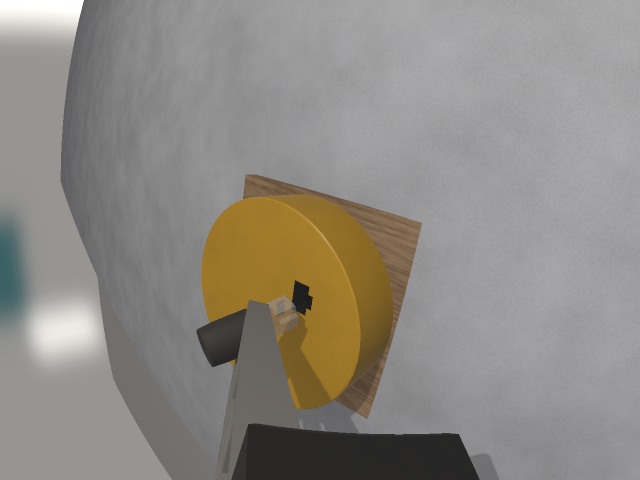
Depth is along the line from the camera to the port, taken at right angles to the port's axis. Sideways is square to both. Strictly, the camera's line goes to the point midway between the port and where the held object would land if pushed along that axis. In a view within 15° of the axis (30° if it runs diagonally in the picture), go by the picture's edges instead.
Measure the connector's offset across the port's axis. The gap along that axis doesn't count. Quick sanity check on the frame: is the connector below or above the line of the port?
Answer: Below
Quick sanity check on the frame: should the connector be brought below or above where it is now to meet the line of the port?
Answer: Above
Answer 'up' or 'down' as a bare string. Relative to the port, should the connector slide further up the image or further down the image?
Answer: up
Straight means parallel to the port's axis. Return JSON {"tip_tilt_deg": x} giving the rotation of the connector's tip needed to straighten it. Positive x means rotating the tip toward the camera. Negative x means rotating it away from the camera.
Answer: {"tip_tilt_deg": -20.2}
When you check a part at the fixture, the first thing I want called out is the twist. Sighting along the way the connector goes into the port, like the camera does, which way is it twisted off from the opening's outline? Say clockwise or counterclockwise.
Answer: clockwise
